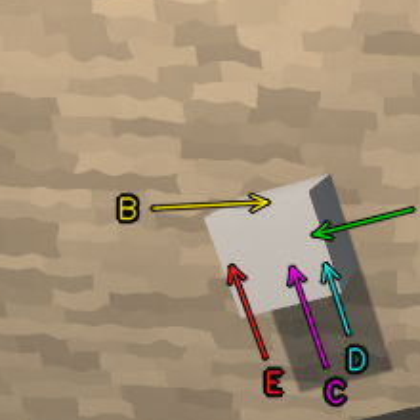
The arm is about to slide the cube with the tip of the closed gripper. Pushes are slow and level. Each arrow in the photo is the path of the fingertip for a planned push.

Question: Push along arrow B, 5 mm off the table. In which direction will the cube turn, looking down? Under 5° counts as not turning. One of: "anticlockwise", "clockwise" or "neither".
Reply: clockwise
